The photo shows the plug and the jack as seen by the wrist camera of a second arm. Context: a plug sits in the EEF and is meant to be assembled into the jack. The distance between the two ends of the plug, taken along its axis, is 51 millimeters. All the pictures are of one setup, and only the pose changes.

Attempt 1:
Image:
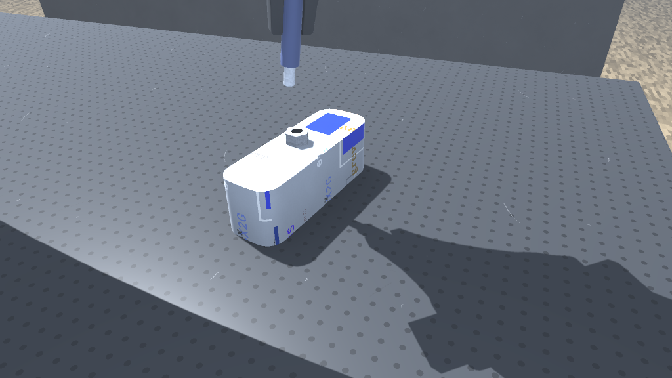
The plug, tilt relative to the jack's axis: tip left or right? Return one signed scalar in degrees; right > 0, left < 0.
-6
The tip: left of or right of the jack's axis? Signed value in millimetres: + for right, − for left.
-2.7
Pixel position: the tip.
(289, 85)
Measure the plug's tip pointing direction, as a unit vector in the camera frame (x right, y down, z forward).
[-0.10, 0.81, 0.58]
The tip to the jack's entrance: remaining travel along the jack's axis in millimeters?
25.8 mm

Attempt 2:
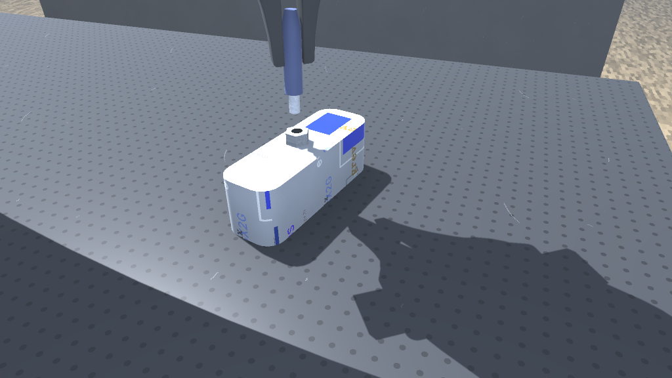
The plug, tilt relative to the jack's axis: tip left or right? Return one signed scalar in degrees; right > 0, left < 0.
-1
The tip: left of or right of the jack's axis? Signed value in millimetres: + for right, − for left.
-0.6
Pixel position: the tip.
(294, 113)
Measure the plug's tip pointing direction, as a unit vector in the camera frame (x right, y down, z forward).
[0.00, 0.86, 0.51]
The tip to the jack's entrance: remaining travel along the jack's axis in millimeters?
10.8 mm

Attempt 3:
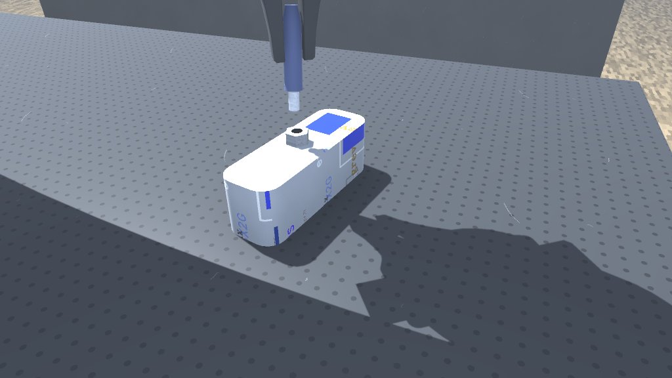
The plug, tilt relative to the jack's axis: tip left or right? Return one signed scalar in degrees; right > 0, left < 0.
-2
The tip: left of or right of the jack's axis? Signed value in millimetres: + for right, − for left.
-0.8
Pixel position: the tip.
(294, 111)
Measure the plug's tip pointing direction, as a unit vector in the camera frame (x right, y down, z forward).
[-0.01, 0.91, 0.40]
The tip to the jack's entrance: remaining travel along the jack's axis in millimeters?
12.1 mm
